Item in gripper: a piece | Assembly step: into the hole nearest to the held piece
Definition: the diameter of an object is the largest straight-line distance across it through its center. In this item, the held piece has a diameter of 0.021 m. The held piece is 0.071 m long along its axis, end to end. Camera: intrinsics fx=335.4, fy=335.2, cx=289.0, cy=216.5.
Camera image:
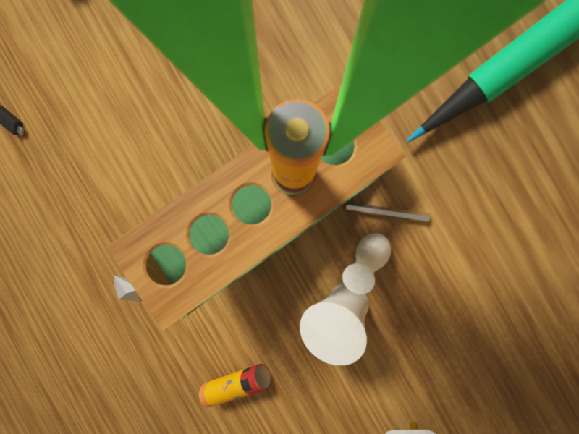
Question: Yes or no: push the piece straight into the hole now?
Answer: Yes. It's lined up and straight, so push it straight in.
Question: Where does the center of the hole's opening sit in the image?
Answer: x=293, y=174
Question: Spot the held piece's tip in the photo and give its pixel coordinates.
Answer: x=293, y=173
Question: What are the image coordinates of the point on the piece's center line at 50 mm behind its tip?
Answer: x=295, y=147
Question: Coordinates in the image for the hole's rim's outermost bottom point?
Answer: x=293, y=194
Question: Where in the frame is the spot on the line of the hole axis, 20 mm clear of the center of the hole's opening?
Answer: x=294, y=166
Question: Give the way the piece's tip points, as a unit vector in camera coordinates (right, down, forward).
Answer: [0.00, 0.07, 1.00]
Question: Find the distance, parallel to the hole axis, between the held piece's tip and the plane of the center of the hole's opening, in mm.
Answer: Hard to tell from nearly end-on: roughly 0 to 6 mm. A look from the side would settle it.
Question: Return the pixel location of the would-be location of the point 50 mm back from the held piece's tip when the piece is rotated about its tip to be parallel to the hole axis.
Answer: x=295, y=147
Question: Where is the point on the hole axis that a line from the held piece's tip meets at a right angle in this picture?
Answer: x=293, y=173
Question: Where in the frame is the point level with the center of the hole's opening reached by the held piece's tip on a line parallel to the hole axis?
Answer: x=293, y=174
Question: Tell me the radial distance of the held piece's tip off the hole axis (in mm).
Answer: 0.1 mm
